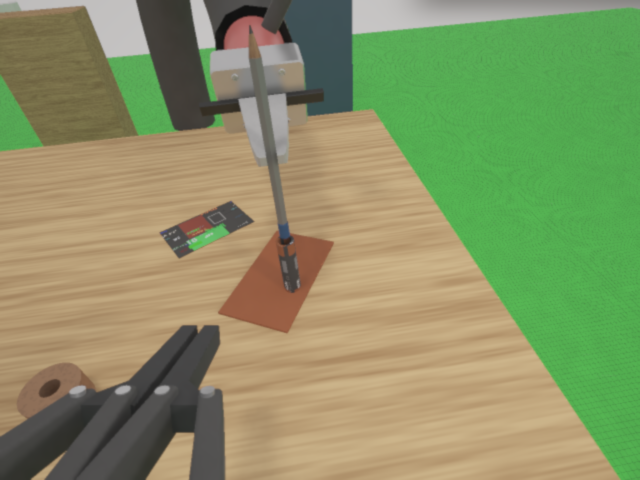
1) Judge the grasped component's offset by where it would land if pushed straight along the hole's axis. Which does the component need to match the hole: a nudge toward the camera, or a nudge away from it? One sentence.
It needs a nudge toward the camera.
